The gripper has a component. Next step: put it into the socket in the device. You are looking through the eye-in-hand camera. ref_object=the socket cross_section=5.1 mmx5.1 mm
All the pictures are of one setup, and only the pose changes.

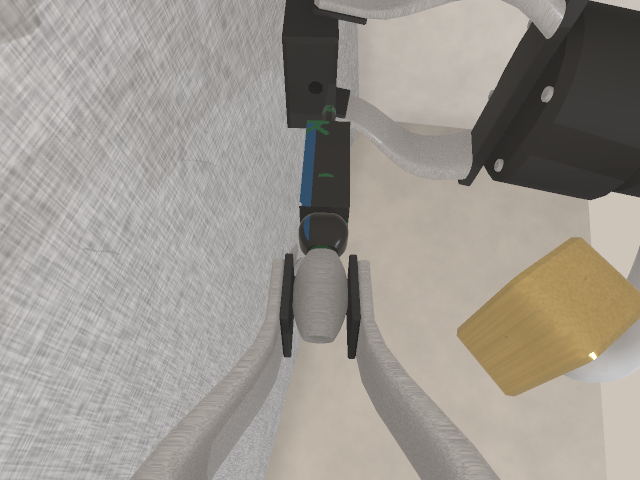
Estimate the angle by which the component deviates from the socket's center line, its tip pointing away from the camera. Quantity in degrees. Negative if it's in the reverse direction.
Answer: 0.7
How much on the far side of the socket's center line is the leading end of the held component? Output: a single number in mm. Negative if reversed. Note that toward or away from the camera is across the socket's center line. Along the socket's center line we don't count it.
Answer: 0
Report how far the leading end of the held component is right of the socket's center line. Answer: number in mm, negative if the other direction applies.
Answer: 5
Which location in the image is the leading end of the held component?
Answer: [329, 110]
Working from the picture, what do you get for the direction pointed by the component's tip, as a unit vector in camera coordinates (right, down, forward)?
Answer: [0.04, -0.82, 0.57]
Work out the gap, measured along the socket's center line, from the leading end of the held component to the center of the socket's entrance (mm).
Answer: 12 mm

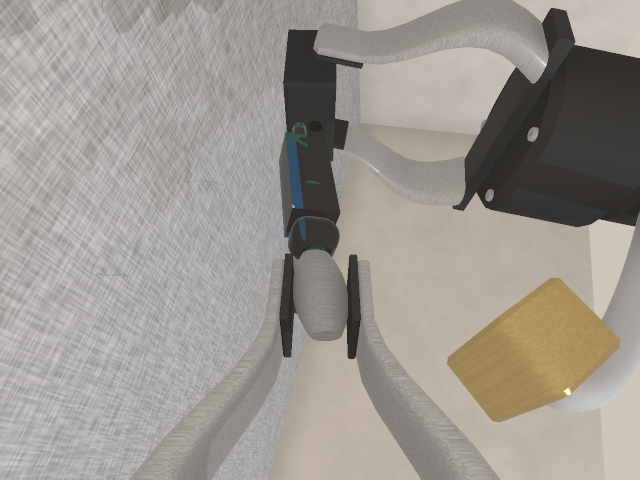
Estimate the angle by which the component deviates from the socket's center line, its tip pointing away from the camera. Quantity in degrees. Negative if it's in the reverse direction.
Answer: 7.4
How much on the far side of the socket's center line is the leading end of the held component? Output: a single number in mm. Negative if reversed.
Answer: -7
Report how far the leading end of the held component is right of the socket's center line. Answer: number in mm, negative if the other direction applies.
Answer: -6
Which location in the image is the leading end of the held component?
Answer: [299, 127]
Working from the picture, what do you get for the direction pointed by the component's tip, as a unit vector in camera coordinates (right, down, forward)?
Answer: [-0.11, -0.75, 0.65]
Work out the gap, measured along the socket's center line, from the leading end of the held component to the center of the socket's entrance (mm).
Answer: 9 mm

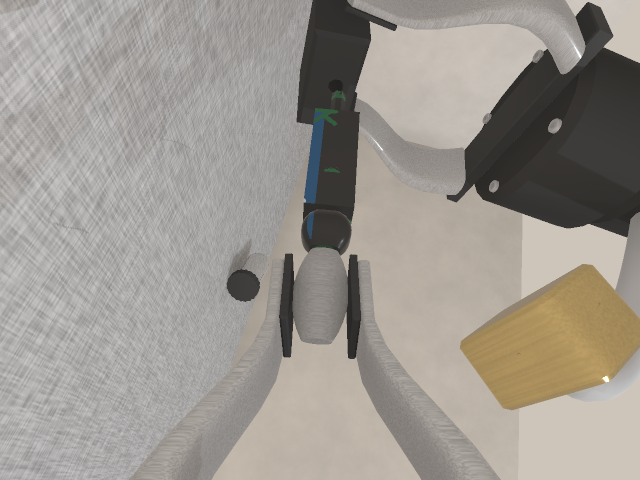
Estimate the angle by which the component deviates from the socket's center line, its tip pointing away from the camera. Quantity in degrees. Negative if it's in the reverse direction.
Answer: -4.4
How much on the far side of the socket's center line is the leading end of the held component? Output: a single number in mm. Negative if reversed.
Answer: -3
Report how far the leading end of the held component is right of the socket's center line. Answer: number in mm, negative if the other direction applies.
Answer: 1
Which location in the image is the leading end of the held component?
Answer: [338, 95]
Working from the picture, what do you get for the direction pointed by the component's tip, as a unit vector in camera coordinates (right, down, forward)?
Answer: [0.09, -0.87, 0.49]
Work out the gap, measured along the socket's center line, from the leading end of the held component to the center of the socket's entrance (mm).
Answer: 10 mm

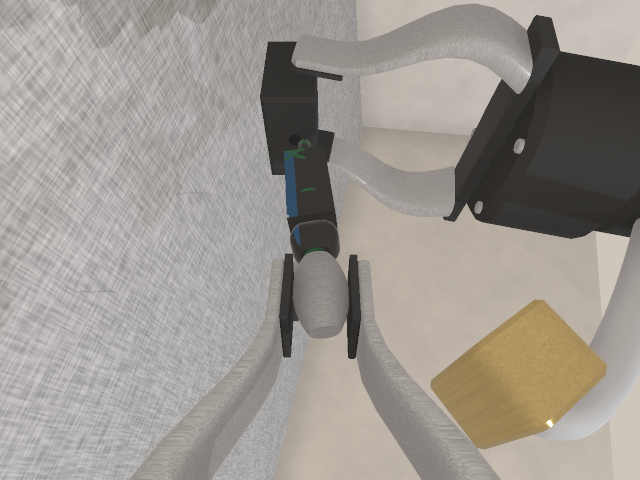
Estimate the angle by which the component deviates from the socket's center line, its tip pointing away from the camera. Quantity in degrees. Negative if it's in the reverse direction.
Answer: 13.3
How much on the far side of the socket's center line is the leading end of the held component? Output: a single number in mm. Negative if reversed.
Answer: 0
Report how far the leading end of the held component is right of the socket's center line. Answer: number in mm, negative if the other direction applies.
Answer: 3
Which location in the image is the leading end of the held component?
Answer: [304, 144]
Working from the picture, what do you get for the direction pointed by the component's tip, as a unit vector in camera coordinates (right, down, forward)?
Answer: [-0.08, -0.68, 0.73]
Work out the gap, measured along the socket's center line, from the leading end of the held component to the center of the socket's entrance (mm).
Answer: 2 mm
